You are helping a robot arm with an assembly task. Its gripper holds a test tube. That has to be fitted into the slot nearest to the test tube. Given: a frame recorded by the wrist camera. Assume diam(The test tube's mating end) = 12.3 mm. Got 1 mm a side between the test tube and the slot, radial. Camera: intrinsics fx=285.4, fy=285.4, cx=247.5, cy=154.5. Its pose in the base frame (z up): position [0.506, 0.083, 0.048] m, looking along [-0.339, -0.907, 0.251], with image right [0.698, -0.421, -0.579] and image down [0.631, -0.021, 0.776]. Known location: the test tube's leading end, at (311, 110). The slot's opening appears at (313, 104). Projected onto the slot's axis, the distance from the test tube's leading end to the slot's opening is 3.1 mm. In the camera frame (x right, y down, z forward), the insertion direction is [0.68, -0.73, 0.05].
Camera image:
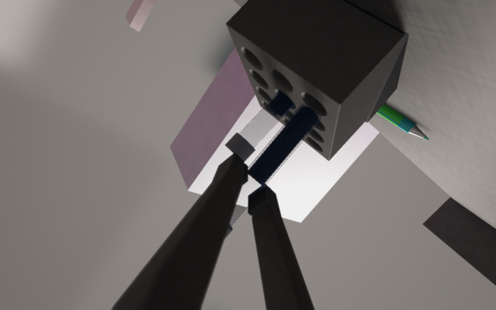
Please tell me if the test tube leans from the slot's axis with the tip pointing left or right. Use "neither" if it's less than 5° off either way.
neither
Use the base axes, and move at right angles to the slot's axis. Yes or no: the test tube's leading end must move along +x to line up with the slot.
no
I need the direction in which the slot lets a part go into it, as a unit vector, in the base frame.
[0.00, -0.31, -0.95]
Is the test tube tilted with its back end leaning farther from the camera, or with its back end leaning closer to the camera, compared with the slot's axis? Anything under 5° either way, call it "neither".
neither
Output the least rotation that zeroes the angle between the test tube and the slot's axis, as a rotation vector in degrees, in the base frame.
[-2, -2, 1]
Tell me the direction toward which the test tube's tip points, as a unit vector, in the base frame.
[-0.04, -0.29, -0.96]
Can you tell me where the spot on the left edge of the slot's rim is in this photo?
(303, 94)
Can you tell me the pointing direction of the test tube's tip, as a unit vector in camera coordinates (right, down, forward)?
[0.64, -0.76, 0.03]
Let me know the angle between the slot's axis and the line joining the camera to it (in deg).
71.3°
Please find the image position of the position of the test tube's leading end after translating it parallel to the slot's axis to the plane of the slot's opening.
(315, 106)
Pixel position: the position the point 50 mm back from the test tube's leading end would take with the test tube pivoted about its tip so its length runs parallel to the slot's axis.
(242, 185)
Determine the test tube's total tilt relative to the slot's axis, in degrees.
3.0°
